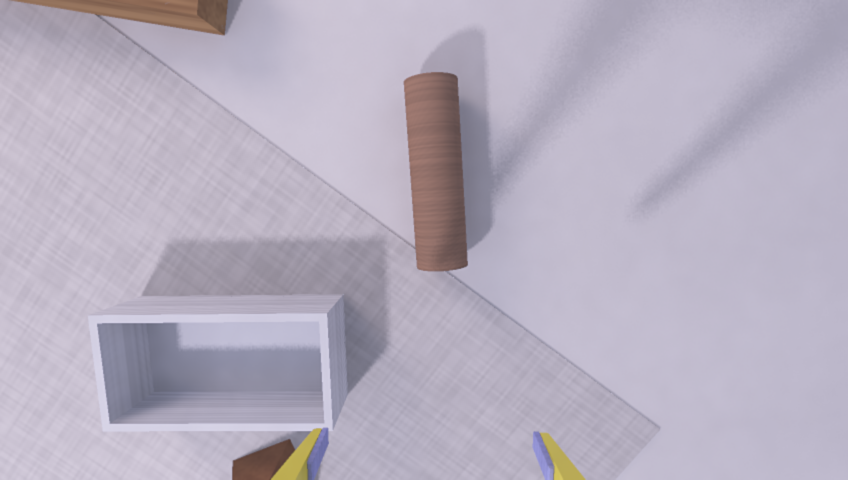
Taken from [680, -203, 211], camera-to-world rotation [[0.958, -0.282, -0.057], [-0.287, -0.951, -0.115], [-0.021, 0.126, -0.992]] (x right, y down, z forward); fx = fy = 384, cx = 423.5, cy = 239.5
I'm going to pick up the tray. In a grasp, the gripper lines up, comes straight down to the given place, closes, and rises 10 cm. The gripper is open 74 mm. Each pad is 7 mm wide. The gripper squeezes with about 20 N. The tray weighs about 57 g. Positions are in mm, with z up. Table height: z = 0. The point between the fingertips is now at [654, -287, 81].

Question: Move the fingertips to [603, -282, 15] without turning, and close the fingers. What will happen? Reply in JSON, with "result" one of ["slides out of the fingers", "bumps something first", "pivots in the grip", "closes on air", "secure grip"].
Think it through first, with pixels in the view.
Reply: Open fingertips: [268, 373] and [404, 375]
Their height above the table: 15 mm
Way in: clear.
The fingers overlap it by 19 mm from their tips.
Width at the pads: 3 mm
Once gripped, the pads press on it head-on.
Weight: about 57 g
Center of mass: [234, 355], 57 mm horizontally from the middle of where it's gripped
The pads can hold that.
Answer: {"result": "secure grip"}

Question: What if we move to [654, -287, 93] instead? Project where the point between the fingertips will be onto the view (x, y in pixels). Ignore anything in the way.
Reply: [429, 457]

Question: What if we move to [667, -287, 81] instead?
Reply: [463, 428]

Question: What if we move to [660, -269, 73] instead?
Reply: [430, 377]

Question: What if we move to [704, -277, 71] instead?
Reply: [547, 361]

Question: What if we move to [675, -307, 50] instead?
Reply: [487, 419]
